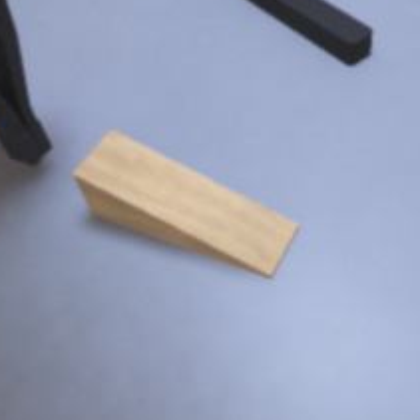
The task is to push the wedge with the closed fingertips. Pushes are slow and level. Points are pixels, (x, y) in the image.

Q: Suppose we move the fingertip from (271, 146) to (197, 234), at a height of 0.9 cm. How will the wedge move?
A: It slides, and turns clockwise by about 40° (seen from above).
